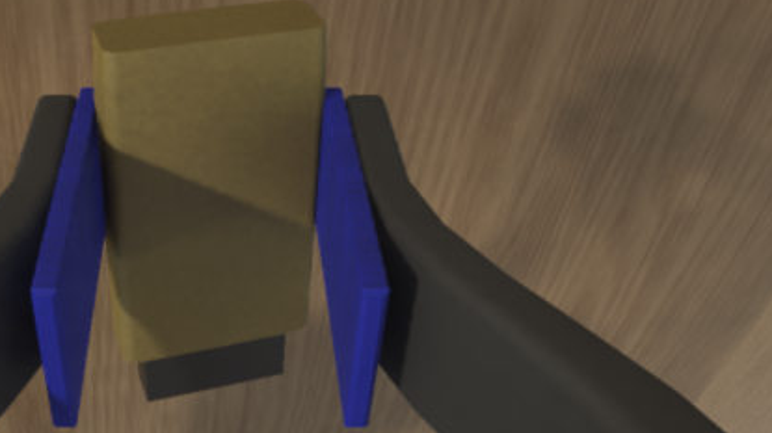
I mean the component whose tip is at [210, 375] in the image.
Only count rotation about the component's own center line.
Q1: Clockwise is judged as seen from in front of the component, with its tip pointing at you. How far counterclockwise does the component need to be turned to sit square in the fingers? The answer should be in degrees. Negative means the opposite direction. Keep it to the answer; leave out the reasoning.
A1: 16.4

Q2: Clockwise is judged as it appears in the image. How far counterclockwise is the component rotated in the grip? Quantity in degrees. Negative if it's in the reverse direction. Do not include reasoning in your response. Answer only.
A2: 16.4
